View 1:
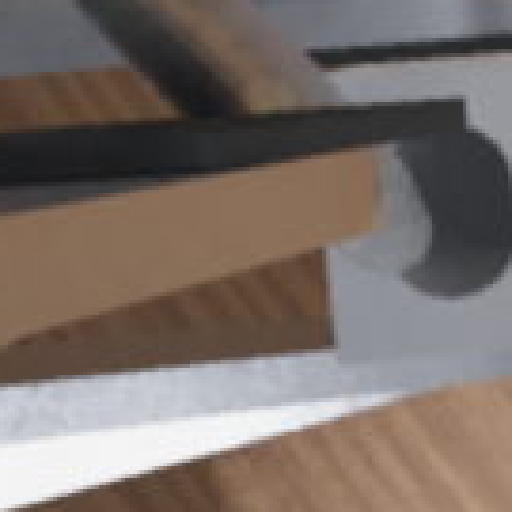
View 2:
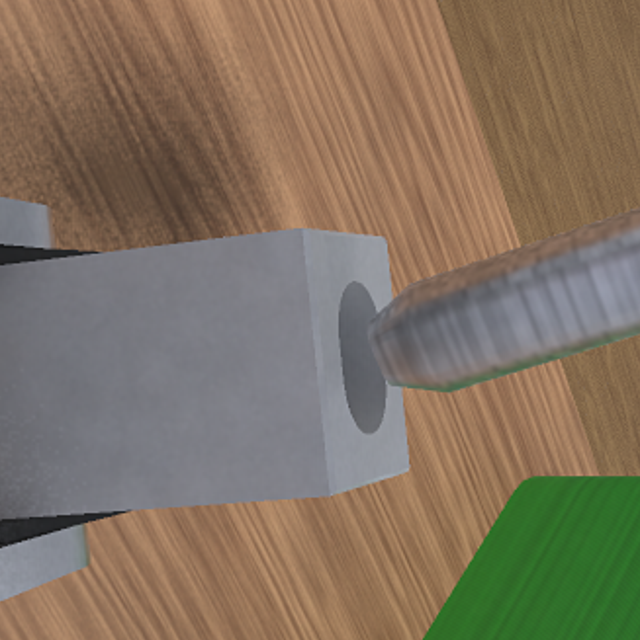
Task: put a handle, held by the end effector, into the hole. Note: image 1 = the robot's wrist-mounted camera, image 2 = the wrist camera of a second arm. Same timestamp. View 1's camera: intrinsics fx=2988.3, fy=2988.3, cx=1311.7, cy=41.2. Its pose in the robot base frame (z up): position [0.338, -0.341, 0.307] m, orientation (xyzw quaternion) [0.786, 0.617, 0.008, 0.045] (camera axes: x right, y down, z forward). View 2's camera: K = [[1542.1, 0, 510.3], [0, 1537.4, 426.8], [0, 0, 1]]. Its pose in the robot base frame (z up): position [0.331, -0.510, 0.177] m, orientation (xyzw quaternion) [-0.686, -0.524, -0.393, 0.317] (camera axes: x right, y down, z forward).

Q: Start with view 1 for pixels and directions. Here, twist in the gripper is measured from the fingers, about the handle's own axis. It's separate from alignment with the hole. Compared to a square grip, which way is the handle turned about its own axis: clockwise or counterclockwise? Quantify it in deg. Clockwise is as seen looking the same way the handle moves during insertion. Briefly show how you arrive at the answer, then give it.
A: Across its leading end, its midline runs from (361, 228) to (408, 206)
Square in the fingers, that would run from (358, 220) to (411, 215)
So it's rolled about 20° counterclockwise
Answer: 20 degrees counterclockwise

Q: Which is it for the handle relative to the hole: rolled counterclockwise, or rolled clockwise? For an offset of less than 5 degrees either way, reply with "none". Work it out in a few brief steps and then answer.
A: Across its leading end, its midline runs from (361, 228) to (408, 206)
Matched to the hole, that would run from (358, 220) to (411, 215)
So it's rolled about 20° counterclockwise
Answer: Counterclockwise

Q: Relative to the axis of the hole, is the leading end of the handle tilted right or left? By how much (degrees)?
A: 0 degrees

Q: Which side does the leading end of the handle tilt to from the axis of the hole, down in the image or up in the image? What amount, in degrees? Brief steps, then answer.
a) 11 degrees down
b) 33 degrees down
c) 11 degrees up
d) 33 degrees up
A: Leading end at (385, 217)
50 mm back along its center line: (259, 101)
If it were straight, that would be at (261, 299)
The difference has a component of 196.7 px up in the image
At about 19.8 px/mm, that's 196.7 / 19.8 = 9.9 mm
Its rear end leans asin(9.9 / 50) = 11° that way, so its leading end points down in the image
Answer: a
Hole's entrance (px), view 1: (449, 211)
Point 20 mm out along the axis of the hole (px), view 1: (415, 237)
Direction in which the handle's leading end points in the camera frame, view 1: [-0.17, 0.17, 0.97]
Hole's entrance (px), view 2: (363, 358)
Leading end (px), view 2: (382, 353)
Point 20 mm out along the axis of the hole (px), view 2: (613, 333)
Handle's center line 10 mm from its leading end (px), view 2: (504, 314)
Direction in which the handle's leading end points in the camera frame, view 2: [-0.92, 0.27, 0.28]
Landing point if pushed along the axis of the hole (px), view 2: (344, 357)
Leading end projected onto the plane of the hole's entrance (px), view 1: (390, 213)

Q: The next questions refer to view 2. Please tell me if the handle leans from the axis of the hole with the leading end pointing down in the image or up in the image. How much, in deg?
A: 11 degrees down
